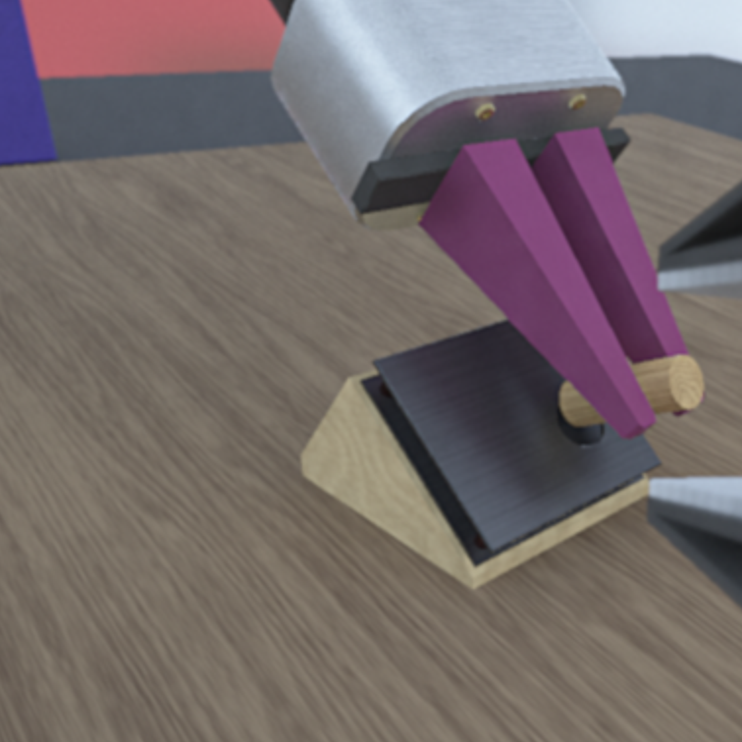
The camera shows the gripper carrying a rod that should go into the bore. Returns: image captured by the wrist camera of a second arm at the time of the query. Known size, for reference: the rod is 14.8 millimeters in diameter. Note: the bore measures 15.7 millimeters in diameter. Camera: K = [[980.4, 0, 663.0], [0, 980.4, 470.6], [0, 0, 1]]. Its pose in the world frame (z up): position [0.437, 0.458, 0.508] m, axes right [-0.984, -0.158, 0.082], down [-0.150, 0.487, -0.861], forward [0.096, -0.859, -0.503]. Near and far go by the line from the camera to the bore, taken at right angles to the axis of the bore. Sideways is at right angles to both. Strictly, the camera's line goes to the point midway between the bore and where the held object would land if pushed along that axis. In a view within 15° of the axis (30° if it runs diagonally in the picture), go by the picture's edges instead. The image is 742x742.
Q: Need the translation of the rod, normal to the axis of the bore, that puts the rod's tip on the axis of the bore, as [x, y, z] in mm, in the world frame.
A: [-3.3, 2.2, -3.2]
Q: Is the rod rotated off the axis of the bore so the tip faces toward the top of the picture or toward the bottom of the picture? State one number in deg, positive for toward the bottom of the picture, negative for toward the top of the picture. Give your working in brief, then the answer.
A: Tip at (577, 401)
30 mm back along its center line: (654, 387)
If it were straight, that would be at (630, 349)
The difference has a component of 44.4 px toward the bottom of the picture
At about 3.63 px/mm, that's 44.4 / 3.63 = 12.2 mm
Its back end leans asin(12.2 / 30) = 24° that way, so its tip points toward the top of the picture
Answer: -24
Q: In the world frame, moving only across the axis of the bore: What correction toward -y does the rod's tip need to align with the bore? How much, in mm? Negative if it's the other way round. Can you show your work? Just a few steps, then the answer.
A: Move toward the bottom of the picture ≈ 4.8 mm, along [-0.79, 0.14, -0.60]
Move away from the viewer ≈ -1.6 mm, along [-0.31, -0.94, 0.18]
y: 4.8 × 0.14 + -1.6 × -0.94 = 2.2 mm
Answer: -2.2
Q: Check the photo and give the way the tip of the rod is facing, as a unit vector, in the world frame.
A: [0.80, -0.39, -0.46]
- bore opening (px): (580, 422)
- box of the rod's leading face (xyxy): [559, 377, 595, 426]
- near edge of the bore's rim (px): (566, 436)
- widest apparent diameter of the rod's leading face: 50 px
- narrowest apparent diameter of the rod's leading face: 35 px
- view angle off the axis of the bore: 42 degrees
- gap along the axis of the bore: 3.8 mm
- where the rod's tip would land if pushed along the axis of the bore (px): (571, 407)
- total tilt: 24 degrees
